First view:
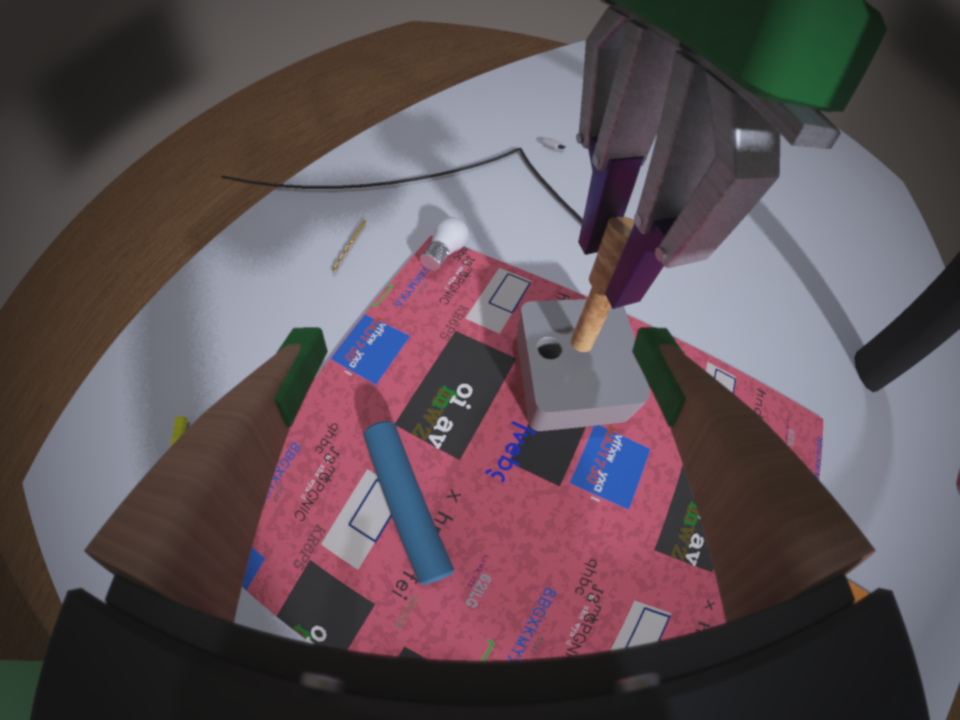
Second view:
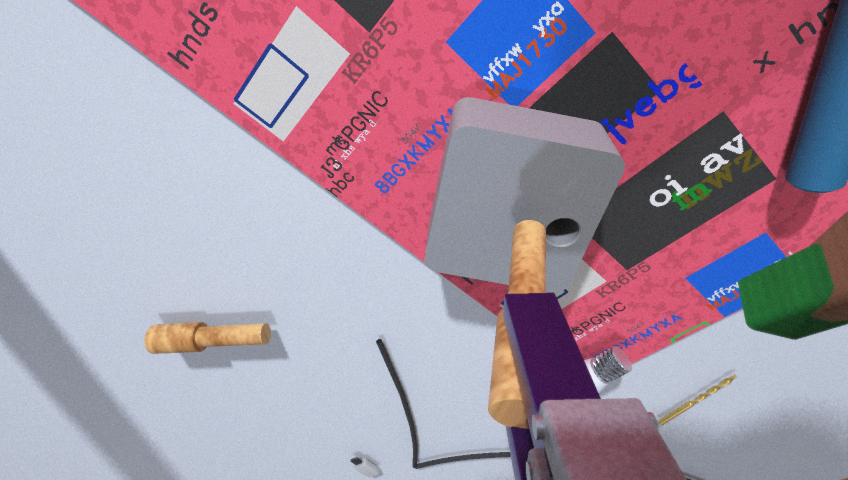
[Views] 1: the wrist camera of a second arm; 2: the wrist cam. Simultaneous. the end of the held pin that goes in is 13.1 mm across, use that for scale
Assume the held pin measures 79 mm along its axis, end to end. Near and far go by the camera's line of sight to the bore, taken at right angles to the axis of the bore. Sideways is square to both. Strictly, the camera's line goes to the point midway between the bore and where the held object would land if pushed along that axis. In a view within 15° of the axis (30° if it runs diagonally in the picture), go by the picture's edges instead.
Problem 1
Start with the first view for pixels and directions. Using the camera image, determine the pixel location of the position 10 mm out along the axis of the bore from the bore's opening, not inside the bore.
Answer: (552, 339)
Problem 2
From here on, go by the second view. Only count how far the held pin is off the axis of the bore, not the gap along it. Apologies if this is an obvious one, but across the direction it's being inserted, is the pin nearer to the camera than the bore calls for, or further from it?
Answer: nearer
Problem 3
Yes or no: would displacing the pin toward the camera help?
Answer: No
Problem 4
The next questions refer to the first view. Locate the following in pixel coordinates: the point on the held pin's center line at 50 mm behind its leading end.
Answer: (610, 276)
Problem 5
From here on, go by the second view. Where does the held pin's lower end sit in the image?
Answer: (529, 232)
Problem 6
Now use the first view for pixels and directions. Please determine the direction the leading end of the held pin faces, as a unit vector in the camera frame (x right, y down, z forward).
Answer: [-0.09, 0.61, 0.79]
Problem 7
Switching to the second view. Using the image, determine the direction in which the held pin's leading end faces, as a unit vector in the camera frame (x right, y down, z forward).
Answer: [0.20, -0.68, 0.71]
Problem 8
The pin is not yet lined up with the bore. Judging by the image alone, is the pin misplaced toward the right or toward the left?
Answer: Toward the left
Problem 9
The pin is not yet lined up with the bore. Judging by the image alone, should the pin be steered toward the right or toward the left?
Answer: Toward the right
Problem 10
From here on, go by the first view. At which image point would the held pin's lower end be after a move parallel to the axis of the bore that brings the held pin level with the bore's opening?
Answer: (577, 351)
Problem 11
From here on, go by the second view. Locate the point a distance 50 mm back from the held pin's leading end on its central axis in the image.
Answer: (524, 332)
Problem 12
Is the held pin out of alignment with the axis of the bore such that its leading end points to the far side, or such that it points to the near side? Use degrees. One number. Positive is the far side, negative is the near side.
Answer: -5
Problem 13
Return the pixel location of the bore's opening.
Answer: (562, 232)
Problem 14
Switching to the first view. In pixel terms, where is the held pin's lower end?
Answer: (581, 343)
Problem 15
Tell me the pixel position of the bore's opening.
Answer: (549, 348)
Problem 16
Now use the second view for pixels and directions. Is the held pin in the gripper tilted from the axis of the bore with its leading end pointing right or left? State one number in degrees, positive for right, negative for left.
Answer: 9
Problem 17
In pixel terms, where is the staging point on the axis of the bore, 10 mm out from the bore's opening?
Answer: (566, 246)
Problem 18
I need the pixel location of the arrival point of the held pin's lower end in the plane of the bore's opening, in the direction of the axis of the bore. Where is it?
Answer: (527, 219)
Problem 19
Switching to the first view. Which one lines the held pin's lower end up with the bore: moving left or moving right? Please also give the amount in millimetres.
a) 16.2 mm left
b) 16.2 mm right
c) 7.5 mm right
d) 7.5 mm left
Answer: a
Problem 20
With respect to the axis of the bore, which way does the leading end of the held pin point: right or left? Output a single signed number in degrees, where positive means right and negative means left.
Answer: -1
